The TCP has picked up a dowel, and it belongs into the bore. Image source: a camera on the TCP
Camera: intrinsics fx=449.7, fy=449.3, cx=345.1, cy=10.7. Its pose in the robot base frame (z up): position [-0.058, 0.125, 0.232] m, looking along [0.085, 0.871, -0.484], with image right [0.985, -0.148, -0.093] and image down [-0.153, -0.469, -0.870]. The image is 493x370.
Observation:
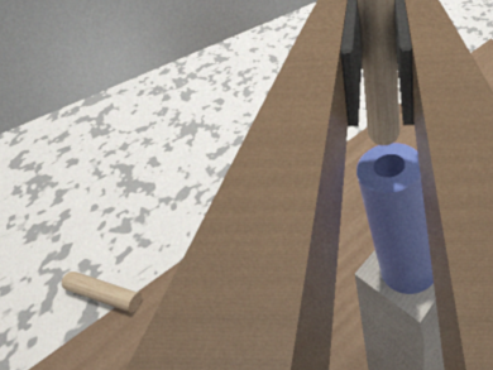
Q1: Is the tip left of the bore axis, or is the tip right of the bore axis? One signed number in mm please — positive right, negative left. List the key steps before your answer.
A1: Tip at (384, 141), bore at (389, 165)
Gap along the axis ≈ 8.2 mm
Pushed straight in, it lands at (389, 165)
Its miss has a component of 0.0 px right
Scale that way ≈ 3.64 px/mm
Offset = 0.0 / 3.64 = 0.0 mm
=> 0.0
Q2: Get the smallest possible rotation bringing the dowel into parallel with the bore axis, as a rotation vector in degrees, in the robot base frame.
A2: [-1, -6, 1]
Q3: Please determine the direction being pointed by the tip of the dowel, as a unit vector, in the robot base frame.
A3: [-0.02, -0.08, -1.00]
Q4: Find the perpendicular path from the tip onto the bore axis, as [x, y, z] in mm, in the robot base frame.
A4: [0.0, -0.1, 0.0]
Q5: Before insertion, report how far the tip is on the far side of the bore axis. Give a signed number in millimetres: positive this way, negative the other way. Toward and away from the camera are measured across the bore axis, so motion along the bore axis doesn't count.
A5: 0.1
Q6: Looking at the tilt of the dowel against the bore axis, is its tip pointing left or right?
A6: Left
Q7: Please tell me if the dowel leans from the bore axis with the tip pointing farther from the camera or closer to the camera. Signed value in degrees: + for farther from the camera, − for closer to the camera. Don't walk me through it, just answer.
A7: 1
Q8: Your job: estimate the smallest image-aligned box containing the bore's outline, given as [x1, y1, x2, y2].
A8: [373, 153, 405, 177]
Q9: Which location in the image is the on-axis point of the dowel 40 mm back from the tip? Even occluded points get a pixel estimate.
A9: (376, 5)
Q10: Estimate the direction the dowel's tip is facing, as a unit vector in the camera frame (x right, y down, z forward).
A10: [0.08, 0.91, 0.41]
